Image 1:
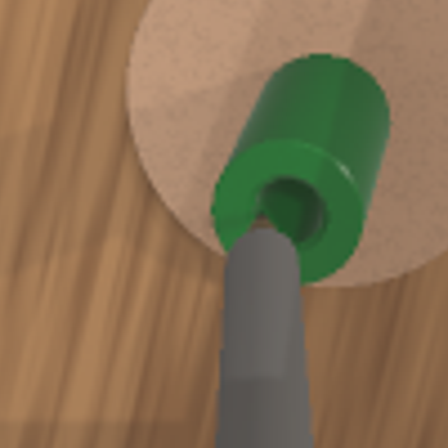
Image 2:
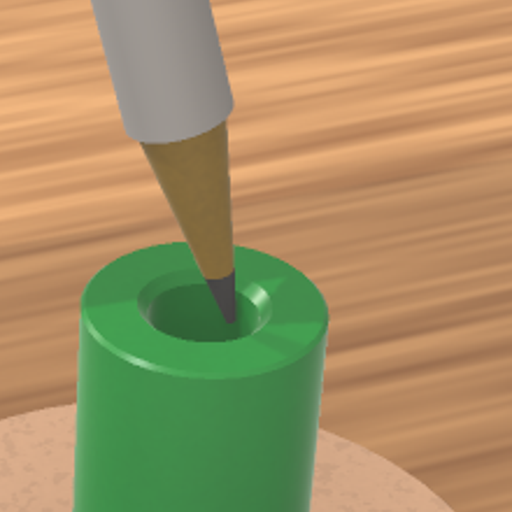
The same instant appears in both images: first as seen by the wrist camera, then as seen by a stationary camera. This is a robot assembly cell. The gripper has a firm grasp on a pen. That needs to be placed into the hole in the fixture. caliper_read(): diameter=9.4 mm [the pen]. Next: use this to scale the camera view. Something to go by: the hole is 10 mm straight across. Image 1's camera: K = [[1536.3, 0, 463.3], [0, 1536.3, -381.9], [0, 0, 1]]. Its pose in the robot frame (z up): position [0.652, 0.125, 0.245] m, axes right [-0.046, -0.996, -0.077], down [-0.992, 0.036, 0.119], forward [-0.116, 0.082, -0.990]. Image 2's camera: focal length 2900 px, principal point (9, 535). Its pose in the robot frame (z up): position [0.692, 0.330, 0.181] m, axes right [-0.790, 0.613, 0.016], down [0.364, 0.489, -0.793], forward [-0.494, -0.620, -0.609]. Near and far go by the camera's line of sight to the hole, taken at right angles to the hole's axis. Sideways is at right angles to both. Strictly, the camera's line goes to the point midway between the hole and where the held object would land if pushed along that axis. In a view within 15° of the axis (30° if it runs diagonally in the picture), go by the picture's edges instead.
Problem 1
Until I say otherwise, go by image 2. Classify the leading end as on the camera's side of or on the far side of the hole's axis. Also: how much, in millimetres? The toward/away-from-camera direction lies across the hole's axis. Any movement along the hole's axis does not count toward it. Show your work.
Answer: Image 2: leading end at (231, 320), hole at (204, 304)
Image 1: leading end at (261, 215), hole at (286, 215)
Let g be the gap along the axis, d the offset away from image 2's camera, and s the offset to the right in image 2
s ≈ 2.4 mm
In image 2 it looks -1.2 mm out along the axis: 0.84 g + 0.54 d = -1.2
In image 1 it looks -3.4 mm across the axis (right is positive): 0.94 d - 0.35 s = -3.4
Solving: g = 0.3 mm, d = -2.7 mm
Answer: camera's side, 2.7 mm

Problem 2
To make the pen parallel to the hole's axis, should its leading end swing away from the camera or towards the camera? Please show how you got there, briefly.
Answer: If it were straight, the pen would be seen about 57° from end-on
It's seen about 60° from end-on
Its back end leans 60 - 57 = 3° away from the camera, so its leading end points towards the camera
Answer: away
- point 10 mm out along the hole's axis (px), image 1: (272, 252)
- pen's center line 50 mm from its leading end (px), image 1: (263, 359)
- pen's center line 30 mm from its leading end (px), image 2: (153, 12)
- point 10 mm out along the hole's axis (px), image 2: (211, 207)
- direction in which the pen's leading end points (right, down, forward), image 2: [0.25, 0.80, 0.54]
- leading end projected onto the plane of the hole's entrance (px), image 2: (230, 323)
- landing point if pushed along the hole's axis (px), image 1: (261, 214)
